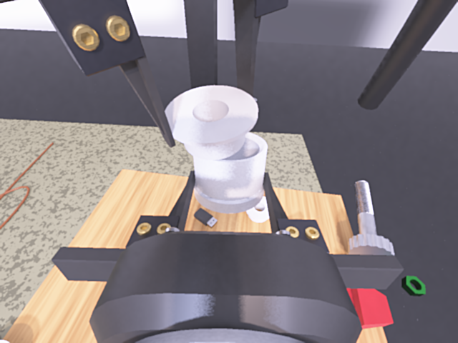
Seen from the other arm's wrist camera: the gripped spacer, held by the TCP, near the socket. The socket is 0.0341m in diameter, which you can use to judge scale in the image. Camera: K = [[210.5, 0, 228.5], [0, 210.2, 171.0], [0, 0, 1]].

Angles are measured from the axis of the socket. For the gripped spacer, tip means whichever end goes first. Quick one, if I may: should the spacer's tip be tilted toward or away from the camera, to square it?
Toward
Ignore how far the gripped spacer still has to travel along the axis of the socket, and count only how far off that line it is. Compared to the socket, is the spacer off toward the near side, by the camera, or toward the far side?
Toward the near side, 6.1 mm.
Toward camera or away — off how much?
6.1 mm toward the camera.
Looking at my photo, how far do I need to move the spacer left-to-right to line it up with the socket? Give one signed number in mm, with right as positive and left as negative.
+8.3 mm
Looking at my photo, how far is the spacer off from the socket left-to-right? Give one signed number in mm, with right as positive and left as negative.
-8.3 mm
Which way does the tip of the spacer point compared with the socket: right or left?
Right
